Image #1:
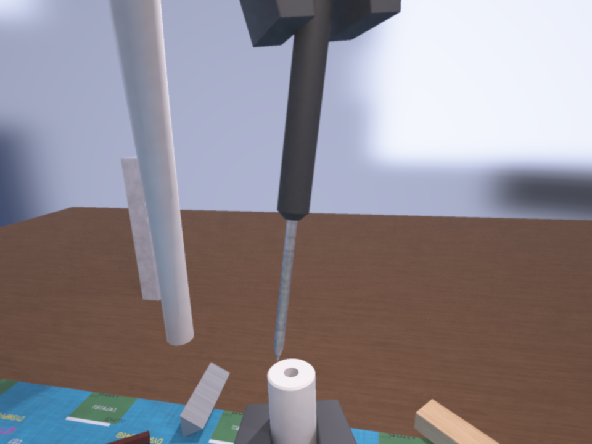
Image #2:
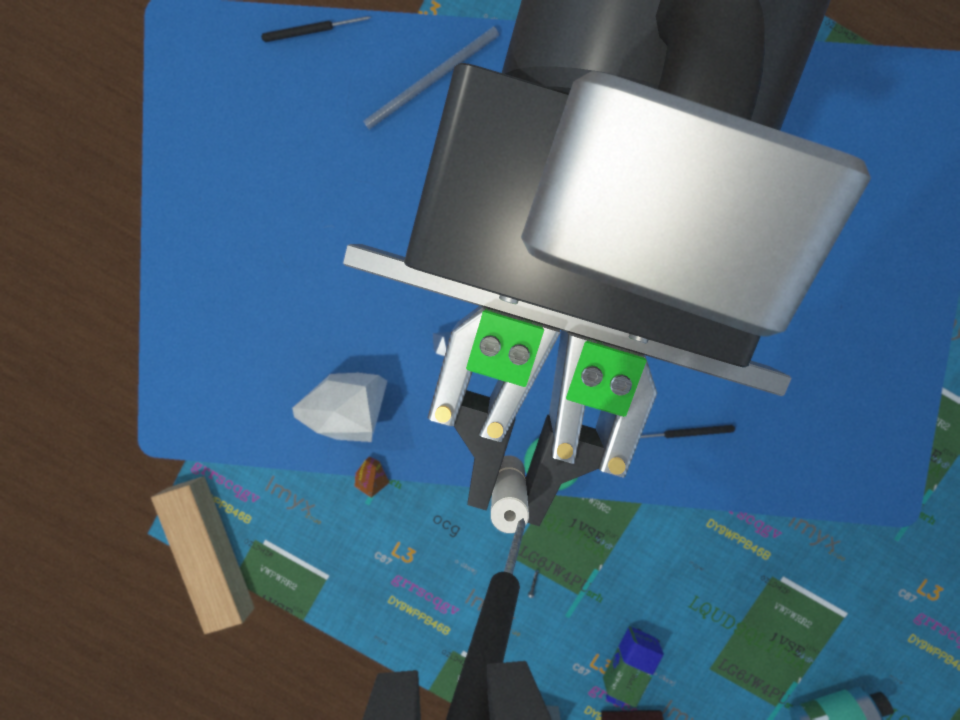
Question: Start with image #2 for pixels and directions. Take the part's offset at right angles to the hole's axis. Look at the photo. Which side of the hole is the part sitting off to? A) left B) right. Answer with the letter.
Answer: B

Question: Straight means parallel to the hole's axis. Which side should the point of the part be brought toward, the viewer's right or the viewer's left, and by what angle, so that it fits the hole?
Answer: The viewer's left, 9°

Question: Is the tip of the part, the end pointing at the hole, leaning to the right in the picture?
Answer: Yes

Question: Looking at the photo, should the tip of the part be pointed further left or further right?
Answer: It should be pointed further left.

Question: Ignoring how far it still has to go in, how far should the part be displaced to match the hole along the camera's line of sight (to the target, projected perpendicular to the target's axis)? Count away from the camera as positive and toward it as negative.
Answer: +1.4 mm

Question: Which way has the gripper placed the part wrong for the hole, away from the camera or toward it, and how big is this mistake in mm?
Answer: Toward the camera, 1.4 mm.
